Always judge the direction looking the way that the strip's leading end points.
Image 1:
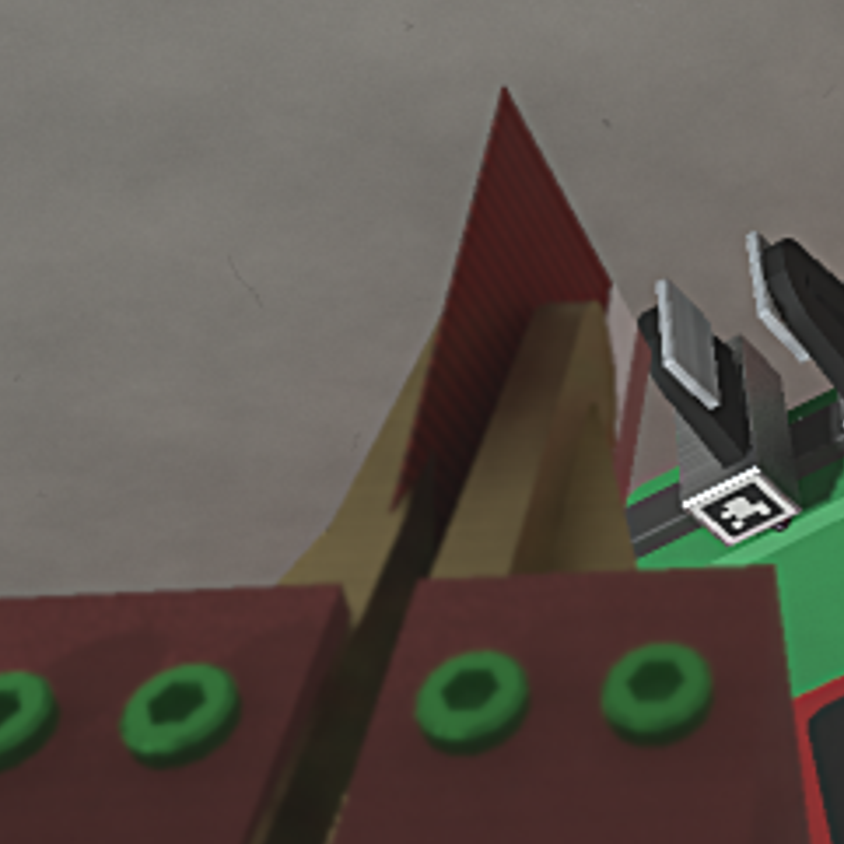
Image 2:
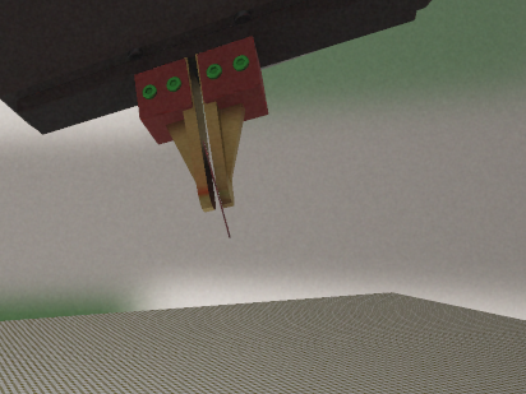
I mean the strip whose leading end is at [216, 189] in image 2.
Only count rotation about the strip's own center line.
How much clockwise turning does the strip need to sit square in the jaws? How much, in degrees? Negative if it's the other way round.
-4
